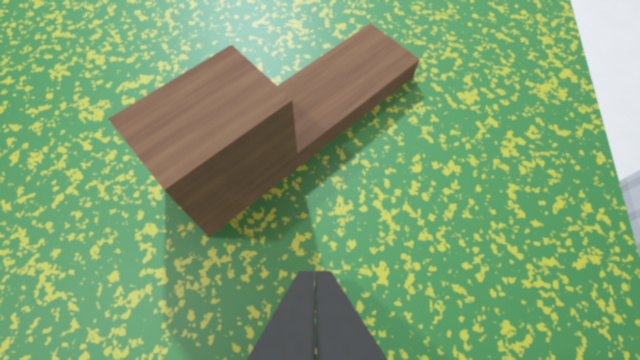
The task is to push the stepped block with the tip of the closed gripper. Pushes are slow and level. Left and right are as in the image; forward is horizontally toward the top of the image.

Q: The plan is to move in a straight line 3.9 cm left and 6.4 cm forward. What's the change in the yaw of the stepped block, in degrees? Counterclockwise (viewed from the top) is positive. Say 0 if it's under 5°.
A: -17

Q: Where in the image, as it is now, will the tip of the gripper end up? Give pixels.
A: (237, 145)
